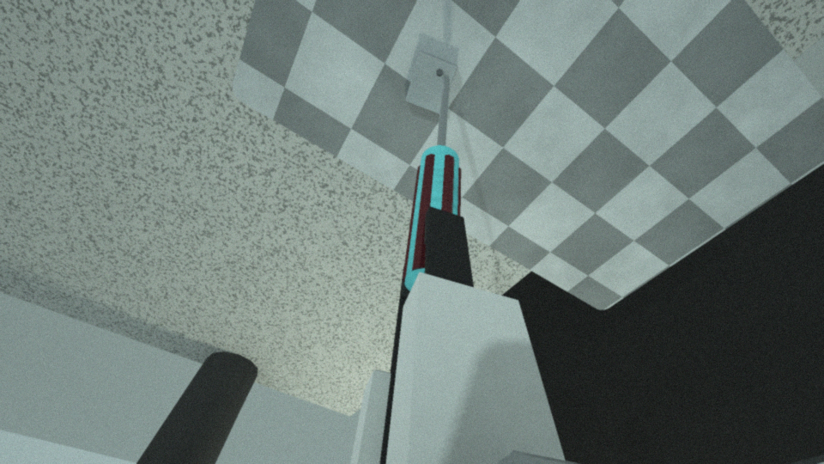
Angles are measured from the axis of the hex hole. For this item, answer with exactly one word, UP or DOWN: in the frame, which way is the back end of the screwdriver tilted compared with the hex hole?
DOWN
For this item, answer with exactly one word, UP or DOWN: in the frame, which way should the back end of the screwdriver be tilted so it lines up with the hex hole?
UP
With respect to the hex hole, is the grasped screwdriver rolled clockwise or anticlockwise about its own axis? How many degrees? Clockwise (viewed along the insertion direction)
Can't tell exactly from this view: probably between 14° clockwise and 20° anticlockwise. A closer look or another angle would help.
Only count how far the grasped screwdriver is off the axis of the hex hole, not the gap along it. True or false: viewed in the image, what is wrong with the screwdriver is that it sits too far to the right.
True
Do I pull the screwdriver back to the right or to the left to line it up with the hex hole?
left
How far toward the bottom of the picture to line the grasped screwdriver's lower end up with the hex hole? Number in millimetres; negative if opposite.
-2.5
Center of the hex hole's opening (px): (439, 72)
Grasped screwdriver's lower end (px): (446, 78)
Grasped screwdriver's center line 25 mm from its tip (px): (444, 98)
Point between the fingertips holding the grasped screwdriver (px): (431, 243)
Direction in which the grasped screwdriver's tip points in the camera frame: [0.08, -0.80, 0.59]
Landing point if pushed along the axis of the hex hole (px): (446, 76)
